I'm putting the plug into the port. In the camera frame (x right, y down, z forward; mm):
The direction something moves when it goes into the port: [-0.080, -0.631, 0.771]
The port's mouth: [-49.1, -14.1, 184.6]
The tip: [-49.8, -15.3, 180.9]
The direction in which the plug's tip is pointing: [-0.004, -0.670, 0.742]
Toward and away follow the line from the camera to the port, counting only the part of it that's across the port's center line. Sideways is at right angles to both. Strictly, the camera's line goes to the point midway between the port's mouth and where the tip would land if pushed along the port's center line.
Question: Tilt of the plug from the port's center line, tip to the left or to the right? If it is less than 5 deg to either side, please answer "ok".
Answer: ok

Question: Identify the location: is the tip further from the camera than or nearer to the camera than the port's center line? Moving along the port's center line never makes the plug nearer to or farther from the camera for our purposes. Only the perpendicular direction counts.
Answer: Nearer

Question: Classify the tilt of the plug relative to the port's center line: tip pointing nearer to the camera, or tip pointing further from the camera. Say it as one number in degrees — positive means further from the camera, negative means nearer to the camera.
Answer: -4

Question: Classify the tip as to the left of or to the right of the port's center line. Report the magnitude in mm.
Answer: Left, 2 mm
